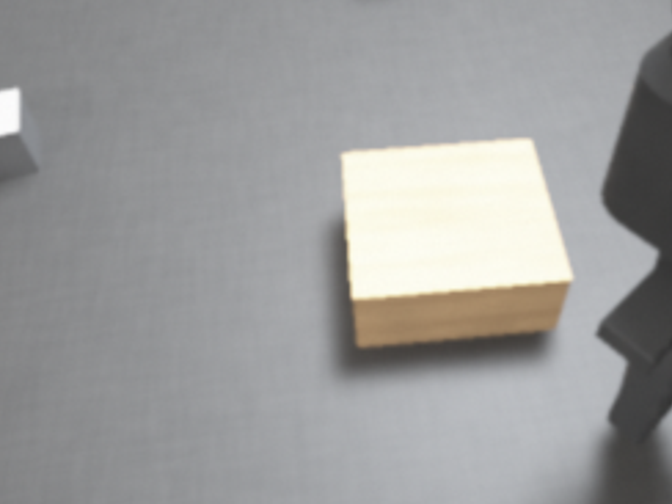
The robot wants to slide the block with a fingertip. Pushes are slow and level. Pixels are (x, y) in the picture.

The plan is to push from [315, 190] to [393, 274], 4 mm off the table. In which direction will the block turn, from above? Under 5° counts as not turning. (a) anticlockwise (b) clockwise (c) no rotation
a
